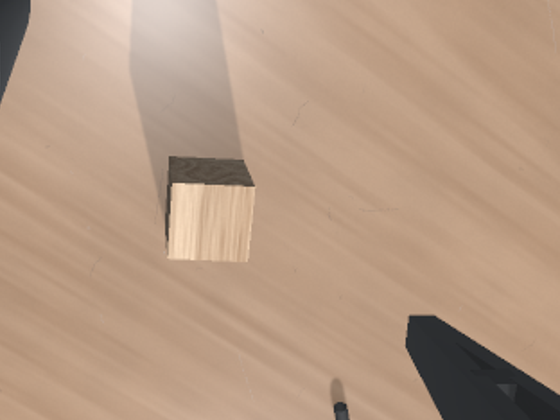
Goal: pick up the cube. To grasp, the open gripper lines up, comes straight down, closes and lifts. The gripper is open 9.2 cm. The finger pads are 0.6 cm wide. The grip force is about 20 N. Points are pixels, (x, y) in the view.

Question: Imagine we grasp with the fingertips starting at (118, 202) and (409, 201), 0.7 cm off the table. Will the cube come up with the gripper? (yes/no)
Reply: yes
